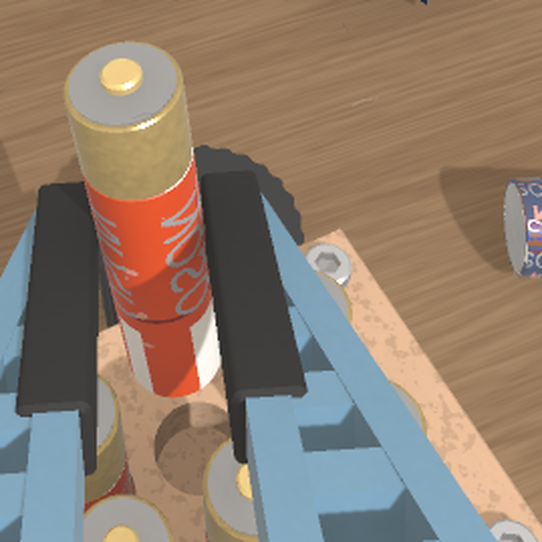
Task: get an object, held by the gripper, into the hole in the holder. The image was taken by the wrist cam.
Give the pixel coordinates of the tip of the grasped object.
(175, 352)

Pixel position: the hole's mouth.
(199, 447)

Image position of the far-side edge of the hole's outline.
(195, 402)

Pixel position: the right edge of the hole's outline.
(244, 443)

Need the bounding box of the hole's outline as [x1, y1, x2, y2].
[153, 401, 244, 495]

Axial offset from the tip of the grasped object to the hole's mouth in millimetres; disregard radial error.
23 mm

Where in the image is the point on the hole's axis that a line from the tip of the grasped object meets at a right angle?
(192, 350)

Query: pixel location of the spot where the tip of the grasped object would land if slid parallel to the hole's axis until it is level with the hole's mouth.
(183, 449)

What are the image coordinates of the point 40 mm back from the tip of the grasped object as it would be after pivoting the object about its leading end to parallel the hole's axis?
(155, 114)

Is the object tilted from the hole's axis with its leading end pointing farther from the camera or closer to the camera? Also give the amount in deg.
Closer, 0.7°

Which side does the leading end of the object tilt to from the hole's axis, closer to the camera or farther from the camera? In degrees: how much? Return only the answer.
Closer, 0.7°

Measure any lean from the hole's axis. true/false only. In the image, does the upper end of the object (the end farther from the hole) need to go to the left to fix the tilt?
false

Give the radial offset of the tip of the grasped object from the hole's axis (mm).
2 mm
